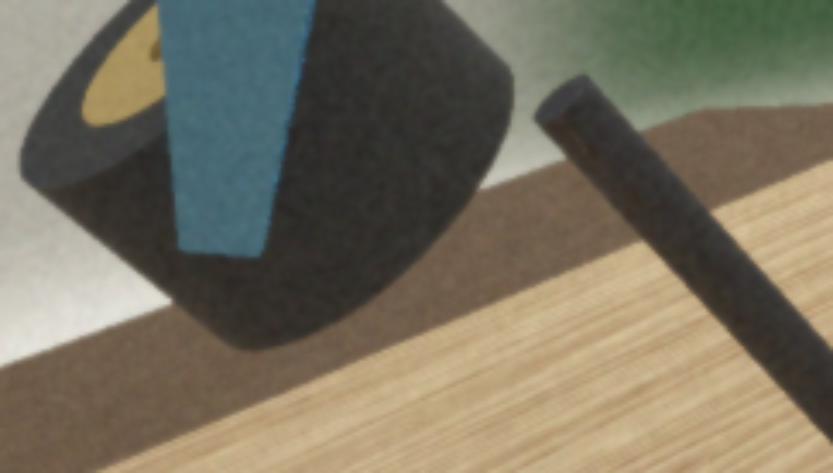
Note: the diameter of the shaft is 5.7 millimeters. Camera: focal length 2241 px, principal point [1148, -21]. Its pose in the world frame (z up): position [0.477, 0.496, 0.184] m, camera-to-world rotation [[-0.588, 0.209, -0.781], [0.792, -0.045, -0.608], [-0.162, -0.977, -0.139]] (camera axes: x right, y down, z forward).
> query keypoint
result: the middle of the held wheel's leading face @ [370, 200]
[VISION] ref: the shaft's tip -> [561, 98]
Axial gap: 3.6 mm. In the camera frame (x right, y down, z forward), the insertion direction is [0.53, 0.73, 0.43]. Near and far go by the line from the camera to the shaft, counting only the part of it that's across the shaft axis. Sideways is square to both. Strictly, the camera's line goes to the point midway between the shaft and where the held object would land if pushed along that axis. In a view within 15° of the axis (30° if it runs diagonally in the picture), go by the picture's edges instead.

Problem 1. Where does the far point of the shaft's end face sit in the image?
[552, 91]
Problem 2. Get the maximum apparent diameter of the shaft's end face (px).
71
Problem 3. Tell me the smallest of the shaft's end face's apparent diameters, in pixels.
23
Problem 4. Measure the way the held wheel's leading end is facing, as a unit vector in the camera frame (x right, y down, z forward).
[0.51, 0.68, 0.53]
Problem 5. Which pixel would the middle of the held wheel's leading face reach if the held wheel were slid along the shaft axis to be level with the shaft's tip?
[399, 231]
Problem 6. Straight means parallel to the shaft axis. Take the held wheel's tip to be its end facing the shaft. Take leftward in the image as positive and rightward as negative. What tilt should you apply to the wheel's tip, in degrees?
3°
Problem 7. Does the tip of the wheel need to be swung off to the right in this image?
No.
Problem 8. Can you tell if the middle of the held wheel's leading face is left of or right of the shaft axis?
Left
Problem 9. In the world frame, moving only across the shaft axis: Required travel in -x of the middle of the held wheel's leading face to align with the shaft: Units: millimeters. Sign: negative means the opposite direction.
11.6
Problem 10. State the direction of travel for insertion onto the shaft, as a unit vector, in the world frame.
[-0.50, 0.12, -0.86]
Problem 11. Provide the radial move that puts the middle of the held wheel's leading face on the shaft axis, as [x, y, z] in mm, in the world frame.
[-11.6, 8.6, 7.9]
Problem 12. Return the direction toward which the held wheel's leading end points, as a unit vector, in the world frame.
[-0.57, 0.05, -0.82]
